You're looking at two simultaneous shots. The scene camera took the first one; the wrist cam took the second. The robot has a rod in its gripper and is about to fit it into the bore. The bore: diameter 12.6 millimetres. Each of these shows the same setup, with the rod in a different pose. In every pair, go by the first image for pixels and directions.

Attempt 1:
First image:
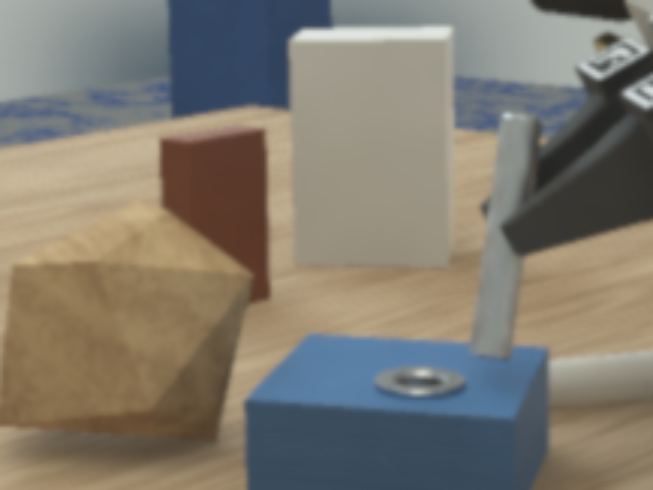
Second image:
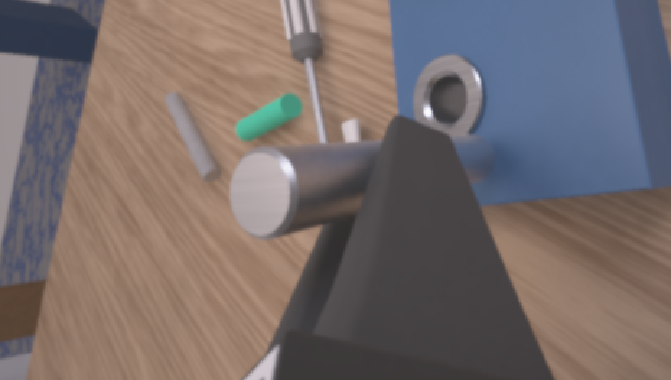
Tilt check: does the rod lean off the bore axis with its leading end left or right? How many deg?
Left, 8°

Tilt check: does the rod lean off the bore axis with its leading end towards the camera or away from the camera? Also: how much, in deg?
Towards, 14°

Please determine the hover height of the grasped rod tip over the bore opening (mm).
4 mm

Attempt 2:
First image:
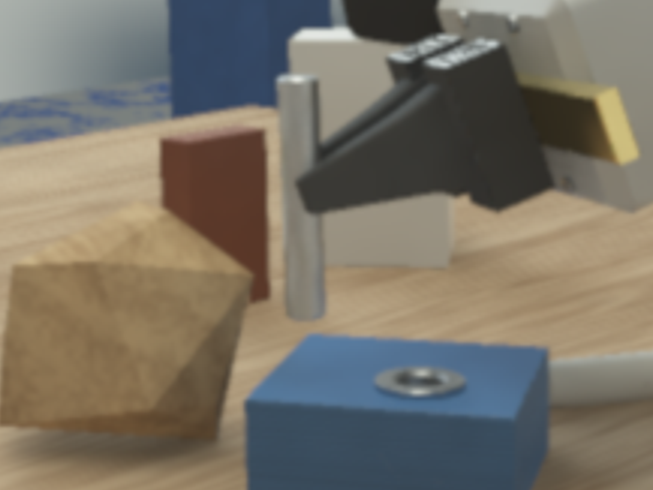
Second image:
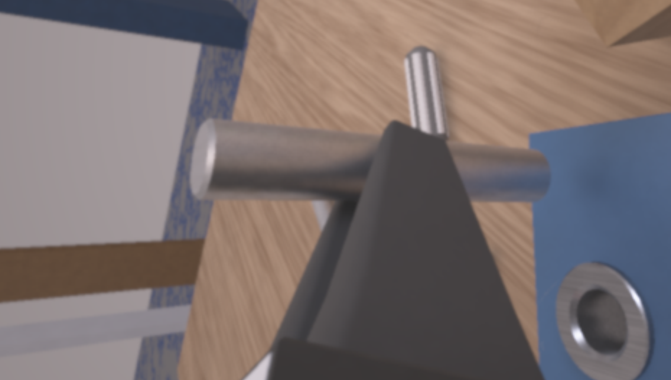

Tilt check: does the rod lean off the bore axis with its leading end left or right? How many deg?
Right, 1°

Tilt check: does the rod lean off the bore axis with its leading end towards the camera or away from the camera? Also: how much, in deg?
Towards, 1°

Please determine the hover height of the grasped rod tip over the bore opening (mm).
15 mm

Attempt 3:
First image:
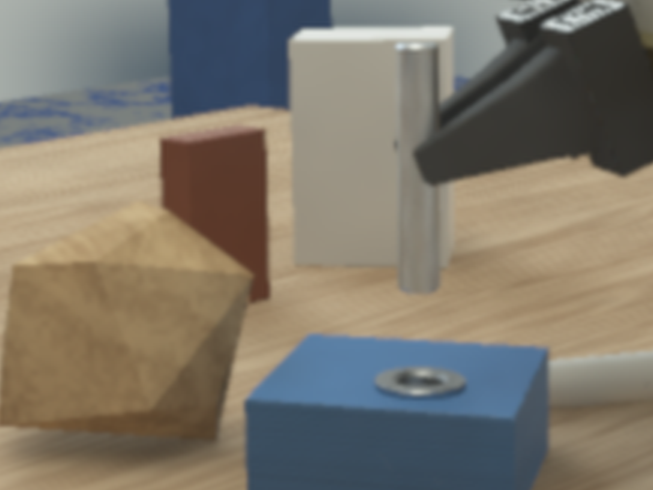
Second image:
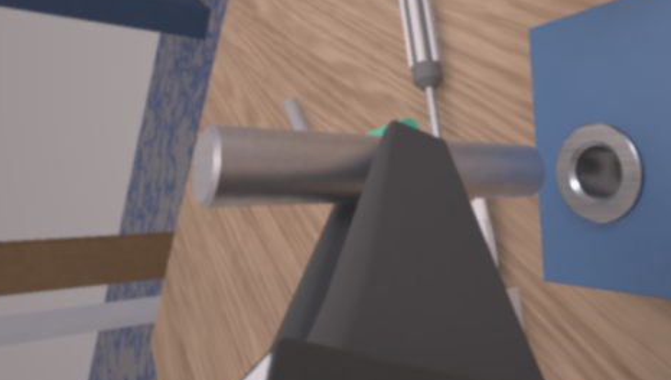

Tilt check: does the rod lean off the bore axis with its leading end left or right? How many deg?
0°

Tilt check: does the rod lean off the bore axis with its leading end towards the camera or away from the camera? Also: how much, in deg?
0°

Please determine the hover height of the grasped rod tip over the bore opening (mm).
24 mm
